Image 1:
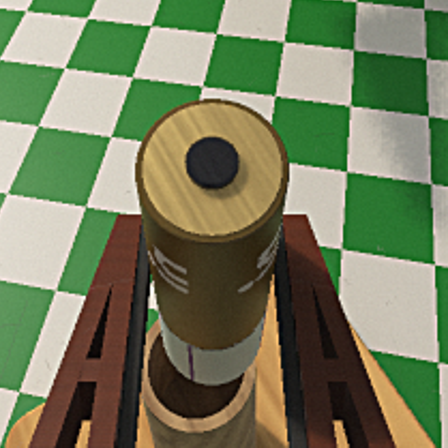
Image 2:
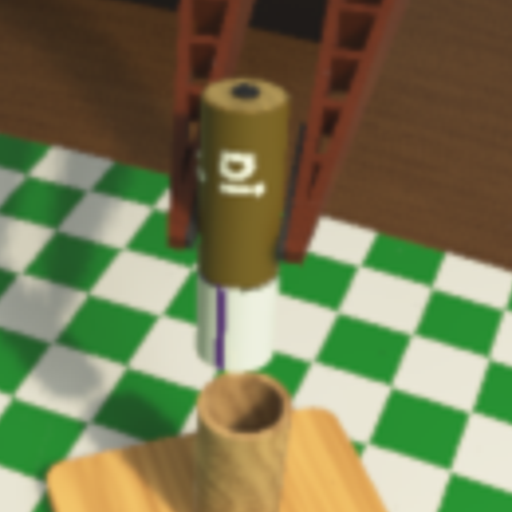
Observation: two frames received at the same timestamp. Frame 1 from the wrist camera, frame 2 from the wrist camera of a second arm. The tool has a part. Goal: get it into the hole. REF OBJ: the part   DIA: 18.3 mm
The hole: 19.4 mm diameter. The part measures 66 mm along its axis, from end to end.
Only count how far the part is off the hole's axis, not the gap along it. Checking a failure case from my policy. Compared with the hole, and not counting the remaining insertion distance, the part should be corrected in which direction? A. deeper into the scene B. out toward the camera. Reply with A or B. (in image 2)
B

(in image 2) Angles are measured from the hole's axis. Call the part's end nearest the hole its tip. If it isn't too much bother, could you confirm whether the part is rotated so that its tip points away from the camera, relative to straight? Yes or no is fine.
No

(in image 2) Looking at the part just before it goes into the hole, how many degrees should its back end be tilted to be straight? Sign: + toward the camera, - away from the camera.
+8°

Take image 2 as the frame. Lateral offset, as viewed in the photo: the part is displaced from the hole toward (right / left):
Left

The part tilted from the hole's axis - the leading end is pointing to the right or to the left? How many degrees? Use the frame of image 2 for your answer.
Right, 1 deg
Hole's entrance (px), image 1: (196, 363)
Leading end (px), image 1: (212, 327)
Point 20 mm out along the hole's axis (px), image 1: (190, 317)
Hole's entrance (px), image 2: (245, 404)
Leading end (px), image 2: (234, 350)
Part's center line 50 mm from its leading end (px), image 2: (242, 159)
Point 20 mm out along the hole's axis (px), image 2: (250, 345)
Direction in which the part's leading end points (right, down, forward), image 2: [0.00, 0.77, 0.64]
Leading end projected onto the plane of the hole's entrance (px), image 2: (230, 400)
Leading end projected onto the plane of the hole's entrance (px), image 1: (215, 366)
